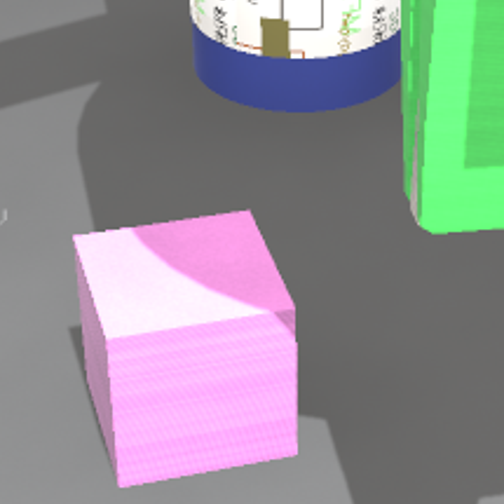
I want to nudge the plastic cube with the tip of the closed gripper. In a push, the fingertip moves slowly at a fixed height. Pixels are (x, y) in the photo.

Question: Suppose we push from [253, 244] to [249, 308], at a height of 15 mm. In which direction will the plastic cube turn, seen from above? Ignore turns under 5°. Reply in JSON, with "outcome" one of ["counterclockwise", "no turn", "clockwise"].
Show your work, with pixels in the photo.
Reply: In the photo, it goes mostly down.
The center of mass is at [185, 345]. Projected to the push's height, it's at [186, 353].
The push's line passes right of the center of mass.
Pushing down, right of the center of mass, turns it clockwise.
Answer: {"outcome": "clockwise"}
